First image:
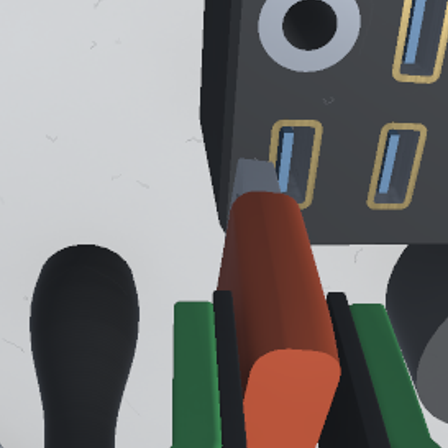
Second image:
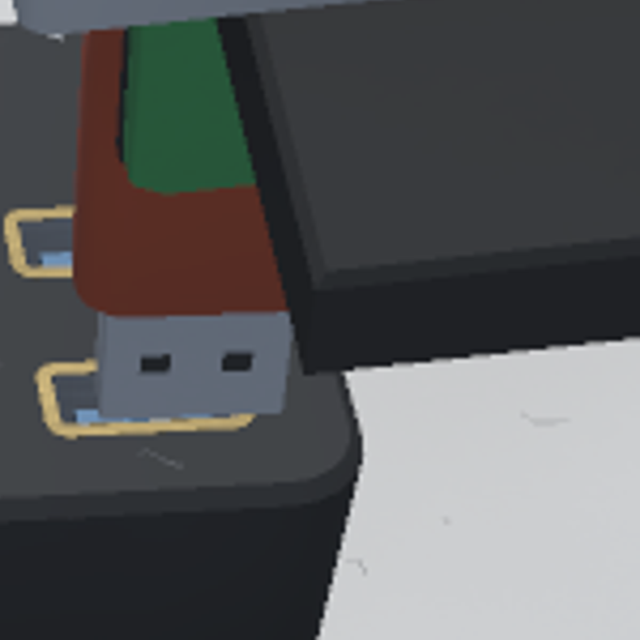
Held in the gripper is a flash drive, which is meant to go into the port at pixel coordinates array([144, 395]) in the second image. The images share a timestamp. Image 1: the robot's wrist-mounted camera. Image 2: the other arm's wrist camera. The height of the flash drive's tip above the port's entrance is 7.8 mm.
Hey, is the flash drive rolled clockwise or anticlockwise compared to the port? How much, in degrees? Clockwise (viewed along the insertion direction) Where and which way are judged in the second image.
clockwise, 5 degrees

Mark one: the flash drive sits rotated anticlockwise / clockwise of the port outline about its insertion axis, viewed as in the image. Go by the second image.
clockwise

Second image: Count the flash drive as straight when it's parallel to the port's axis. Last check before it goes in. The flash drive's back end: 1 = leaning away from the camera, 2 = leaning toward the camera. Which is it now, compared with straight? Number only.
2

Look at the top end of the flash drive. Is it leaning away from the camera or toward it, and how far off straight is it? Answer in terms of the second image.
Toward the camera, 5 degrees

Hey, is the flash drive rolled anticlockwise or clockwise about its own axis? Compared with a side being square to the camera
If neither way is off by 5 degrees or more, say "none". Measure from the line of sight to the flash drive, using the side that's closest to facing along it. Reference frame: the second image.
anticlockwise

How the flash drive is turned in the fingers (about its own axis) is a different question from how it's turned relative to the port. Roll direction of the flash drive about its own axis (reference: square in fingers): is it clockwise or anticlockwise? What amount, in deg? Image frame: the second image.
clockwise, 5 degrees

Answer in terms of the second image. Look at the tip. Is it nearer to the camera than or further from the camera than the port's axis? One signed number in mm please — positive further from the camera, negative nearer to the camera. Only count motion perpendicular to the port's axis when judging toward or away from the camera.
-6.8

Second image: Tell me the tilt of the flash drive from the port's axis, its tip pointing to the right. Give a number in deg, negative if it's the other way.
4

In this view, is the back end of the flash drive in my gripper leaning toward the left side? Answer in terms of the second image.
Yes

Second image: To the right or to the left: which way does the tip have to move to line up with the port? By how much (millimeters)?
left, 2.8 mm

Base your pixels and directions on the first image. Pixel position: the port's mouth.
(292, 166)

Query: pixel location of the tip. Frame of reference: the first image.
(248, 201)

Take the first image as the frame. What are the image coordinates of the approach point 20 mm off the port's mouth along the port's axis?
(325, 254)

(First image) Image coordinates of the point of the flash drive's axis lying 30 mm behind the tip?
(273, 355)

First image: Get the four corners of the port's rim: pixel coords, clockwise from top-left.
(279, 126), (315, 126), (304, 203), (271, 203)

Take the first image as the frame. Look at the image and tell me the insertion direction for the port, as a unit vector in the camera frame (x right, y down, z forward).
[-0.08, -0.66, 0.74]

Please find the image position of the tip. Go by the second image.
(188, 392)

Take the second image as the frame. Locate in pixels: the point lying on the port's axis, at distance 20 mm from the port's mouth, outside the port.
(183, 180)

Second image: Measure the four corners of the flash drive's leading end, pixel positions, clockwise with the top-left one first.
(94, 369), (276, 362), (282, 415), (99, 422)

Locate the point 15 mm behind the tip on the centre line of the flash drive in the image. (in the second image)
(202, 239)

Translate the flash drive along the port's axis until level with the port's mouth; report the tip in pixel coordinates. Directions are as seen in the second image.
(172, 473)

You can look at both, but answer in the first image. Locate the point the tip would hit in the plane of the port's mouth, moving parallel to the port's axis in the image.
(240, 169)

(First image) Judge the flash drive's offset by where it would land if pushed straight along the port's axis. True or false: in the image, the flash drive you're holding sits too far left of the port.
True

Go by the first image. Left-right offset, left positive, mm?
7.0 mm
